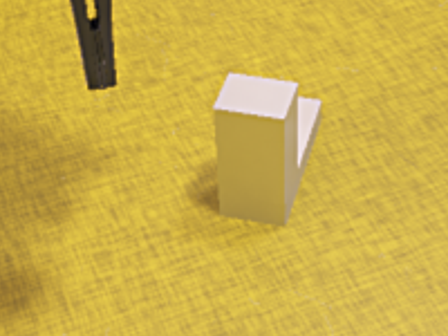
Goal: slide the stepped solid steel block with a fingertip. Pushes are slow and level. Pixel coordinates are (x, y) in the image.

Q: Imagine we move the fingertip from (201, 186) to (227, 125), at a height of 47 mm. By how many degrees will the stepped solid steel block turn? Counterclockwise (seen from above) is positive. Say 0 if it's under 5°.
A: -15
